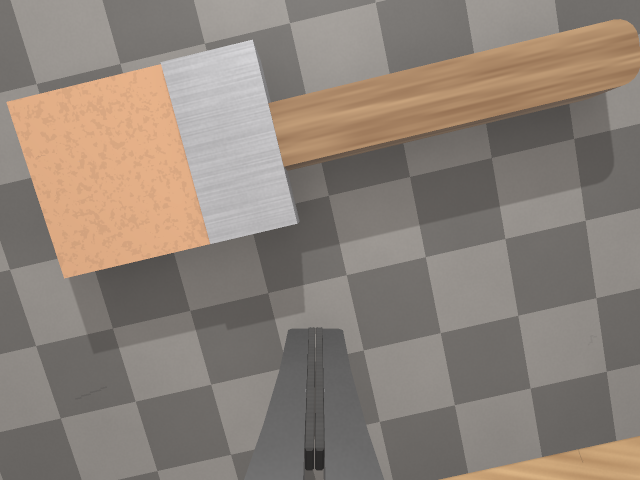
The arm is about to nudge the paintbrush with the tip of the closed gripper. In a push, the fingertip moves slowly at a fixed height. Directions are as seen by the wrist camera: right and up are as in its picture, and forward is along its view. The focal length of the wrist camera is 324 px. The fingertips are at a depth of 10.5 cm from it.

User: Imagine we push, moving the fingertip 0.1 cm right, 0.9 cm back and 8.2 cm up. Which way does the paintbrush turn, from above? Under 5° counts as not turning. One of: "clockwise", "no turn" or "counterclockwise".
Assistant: counterclockwise

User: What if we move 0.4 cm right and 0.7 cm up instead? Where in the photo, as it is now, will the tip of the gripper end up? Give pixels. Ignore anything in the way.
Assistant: (326, 315)

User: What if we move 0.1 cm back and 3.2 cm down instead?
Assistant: (315, 438)
